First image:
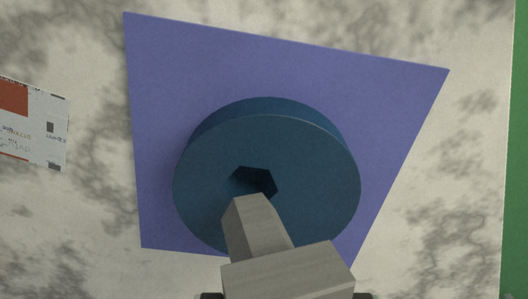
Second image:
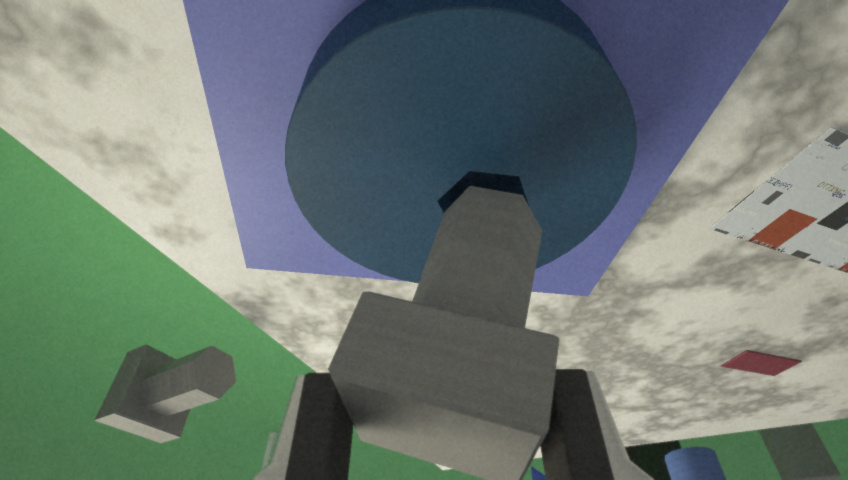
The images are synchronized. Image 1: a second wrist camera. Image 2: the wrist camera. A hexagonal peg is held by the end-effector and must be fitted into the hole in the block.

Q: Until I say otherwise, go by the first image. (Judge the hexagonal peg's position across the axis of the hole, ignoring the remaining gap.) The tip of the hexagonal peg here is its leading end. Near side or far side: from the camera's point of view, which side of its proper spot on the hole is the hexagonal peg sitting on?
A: Far side
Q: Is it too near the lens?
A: No
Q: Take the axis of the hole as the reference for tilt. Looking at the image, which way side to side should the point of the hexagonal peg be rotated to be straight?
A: Right
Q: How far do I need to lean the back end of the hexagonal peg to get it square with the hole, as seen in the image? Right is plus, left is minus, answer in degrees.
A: -16°
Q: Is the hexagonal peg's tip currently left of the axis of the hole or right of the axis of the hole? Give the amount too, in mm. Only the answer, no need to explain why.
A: Left, 0.2 mm
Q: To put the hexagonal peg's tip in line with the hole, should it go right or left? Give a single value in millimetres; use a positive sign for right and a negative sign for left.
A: +0.2
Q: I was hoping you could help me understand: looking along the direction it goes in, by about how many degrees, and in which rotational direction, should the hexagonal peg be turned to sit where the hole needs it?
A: 9° clockwise
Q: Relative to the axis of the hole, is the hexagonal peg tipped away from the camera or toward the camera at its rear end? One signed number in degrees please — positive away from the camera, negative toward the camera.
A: -4
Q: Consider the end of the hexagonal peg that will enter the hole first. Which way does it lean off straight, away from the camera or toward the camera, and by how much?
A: Away from the camera, 4°
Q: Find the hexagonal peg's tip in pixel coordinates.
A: (248, 214)
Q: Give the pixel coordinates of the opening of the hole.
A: (250, 187)
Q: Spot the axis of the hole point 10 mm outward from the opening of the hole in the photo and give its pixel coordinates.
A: (250, 199)
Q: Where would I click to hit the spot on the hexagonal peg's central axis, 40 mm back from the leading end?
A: (272, 278)
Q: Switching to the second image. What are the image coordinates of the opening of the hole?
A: (484, 205)
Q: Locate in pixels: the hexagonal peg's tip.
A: (492, 221)
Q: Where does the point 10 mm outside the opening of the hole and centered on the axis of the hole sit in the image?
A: (487, 227)
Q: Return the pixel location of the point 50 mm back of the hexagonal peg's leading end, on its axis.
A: (450, 377)
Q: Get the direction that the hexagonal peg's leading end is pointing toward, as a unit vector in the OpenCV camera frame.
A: [0.28, -0.74, 0.61]
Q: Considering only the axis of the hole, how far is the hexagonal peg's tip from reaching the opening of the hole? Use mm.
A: 13.9 mm
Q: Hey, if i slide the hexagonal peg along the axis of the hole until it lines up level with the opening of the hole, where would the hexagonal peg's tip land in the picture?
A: (487, 190)
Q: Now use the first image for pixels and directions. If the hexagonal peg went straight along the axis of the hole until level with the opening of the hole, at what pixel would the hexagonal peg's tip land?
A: (249, 196)
